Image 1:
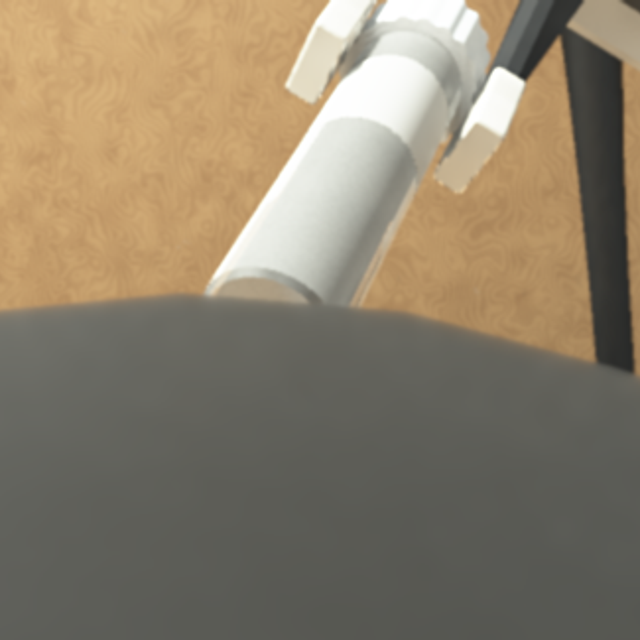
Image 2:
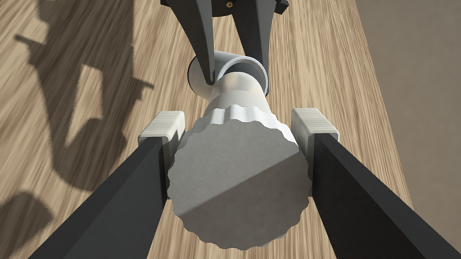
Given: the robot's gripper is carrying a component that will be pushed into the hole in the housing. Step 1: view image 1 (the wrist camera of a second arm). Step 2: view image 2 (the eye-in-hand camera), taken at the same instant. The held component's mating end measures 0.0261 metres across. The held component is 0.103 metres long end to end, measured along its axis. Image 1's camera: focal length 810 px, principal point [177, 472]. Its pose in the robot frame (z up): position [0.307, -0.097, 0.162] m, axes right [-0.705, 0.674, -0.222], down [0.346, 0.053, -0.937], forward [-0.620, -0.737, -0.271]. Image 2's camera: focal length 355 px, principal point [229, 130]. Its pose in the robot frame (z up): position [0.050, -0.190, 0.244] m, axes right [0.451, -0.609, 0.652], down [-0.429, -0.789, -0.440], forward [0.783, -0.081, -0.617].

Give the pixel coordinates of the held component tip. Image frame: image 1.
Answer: [266, 331]
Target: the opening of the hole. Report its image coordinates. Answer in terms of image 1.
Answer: [181, 437]
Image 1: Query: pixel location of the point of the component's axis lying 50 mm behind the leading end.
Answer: [353, 177]
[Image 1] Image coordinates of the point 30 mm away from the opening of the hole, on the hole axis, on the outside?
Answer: [180, 291]
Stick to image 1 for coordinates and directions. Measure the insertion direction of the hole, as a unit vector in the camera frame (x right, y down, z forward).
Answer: [0.00, 0.88, -0.48]
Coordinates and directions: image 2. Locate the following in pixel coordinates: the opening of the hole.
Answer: [242, 86]
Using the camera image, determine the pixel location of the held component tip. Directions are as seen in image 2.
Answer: [237, 97]
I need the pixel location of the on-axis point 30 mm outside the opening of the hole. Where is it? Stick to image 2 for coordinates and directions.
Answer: [269, 95]
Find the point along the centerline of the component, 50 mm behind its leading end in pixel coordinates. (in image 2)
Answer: [237, 124]
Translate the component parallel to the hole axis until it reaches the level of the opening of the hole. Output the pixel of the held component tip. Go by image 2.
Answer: [217, 89]
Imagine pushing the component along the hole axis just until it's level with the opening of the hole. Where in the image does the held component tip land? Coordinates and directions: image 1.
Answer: [274, 452]
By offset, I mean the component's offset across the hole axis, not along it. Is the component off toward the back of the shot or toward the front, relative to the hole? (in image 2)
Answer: Toward the front
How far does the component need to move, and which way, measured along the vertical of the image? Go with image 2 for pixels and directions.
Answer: 6.8 mm toward the top
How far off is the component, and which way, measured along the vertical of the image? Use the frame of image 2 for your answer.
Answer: 6.8 mm toward the bottom
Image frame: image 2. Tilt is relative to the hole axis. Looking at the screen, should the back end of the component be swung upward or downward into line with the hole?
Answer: upward
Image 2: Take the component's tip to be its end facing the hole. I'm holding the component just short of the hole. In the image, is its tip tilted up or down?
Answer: Up
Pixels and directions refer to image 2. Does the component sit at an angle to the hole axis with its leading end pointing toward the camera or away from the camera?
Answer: away
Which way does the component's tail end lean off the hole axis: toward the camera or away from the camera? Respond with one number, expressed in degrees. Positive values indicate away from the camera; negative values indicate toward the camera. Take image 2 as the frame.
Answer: -24
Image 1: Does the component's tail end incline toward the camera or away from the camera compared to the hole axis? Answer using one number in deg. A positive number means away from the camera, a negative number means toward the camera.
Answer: 9
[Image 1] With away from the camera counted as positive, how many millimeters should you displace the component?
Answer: -5.8 mm
